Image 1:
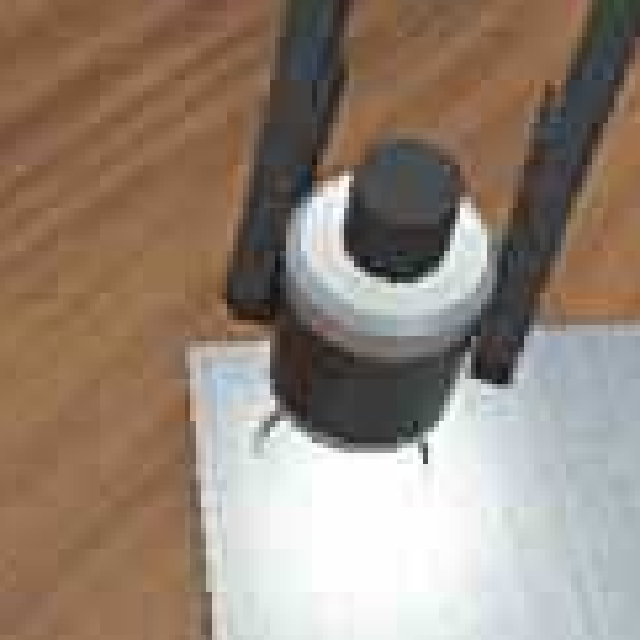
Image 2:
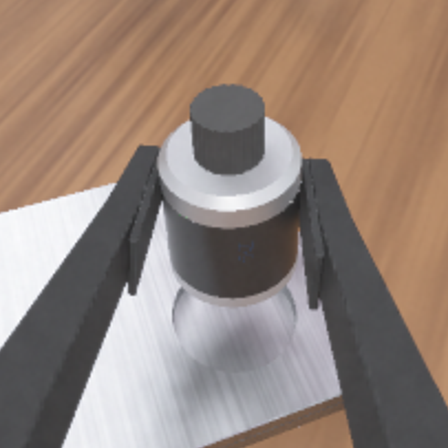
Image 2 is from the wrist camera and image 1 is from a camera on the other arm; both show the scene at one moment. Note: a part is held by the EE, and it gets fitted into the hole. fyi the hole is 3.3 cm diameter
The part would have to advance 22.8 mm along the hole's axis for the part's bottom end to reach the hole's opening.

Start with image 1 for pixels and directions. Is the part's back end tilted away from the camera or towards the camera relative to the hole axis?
towards

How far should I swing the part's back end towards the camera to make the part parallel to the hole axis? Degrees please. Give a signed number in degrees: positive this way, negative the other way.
-5

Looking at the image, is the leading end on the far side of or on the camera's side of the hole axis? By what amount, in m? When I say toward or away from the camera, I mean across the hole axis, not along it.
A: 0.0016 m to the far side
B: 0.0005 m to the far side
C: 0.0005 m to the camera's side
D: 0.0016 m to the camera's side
D

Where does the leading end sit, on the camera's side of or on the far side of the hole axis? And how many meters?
0.0016 m to the camera's side

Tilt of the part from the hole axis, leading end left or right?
left

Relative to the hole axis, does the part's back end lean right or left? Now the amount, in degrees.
2 degrees right
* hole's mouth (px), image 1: [342, 456]
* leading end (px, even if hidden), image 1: [358, 383]
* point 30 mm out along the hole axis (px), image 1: [361, 347]
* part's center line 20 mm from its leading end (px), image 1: [376, 309]
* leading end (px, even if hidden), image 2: [234, 258]
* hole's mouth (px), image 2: [234, 312]
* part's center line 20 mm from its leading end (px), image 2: [231, 201]
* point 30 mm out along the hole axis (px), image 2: [237, 246]
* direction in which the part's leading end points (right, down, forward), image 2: [0.03, 0.79, 0.61]
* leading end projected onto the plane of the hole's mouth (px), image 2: [232, 307]
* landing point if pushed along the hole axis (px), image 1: [344, 463]

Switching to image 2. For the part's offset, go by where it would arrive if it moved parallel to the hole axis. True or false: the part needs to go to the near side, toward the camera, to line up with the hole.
True

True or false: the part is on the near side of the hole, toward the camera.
False
